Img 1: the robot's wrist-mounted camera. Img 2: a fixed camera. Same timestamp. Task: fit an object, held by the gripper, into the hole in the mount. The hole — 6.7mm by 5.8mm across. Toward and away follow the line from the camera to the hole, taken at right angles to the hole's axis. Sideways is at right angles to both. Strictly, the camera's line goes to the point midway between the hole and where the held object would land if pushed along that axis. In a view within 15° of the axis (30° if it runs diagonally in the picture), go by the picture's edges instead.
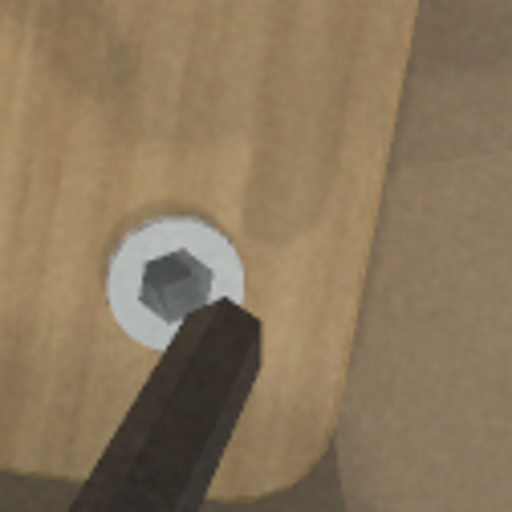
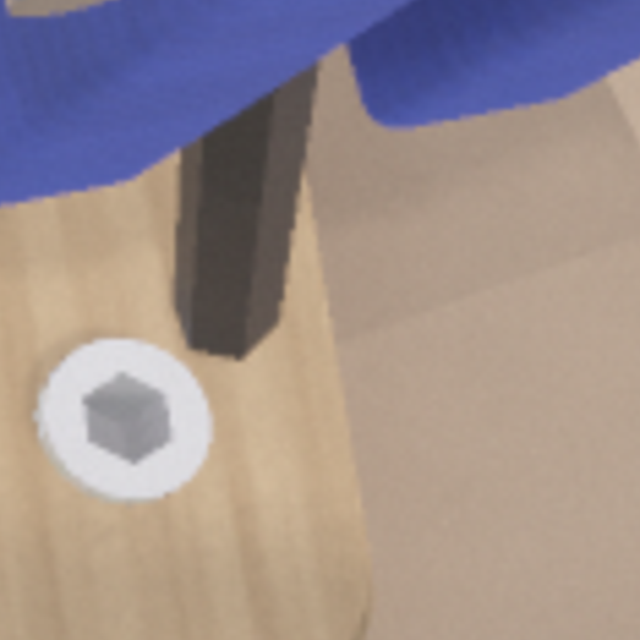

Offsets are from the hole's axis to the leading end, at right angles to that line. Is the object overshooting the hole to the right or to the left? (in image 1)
right
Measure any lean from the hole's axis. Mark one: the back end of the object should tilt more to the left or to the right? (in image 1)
right
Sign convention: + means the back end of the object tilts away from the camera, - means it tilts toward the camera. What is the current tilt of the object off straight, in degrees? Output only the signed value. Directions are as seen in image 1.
-13
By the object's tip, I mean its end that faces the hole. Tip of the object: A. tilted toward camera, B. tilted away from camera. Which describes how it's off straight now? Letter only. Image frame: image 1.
B
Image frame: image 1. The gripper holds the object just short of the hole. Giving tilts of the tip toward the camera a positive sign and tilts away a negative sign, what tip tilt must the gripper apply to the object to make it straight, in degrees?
+13°
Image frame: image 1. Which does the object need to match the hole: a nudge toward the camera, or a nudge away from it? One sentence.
It needs a nudge away from the camera.
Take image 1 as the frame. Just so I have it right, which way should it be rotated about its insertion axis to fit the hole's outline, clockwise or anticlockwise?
Clockwise
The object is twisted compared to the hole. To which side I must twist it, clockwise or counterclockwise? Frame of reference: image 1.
Clockwise
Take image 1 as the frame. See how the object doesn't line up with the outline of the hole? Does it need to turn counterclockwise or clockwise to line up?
clockwise
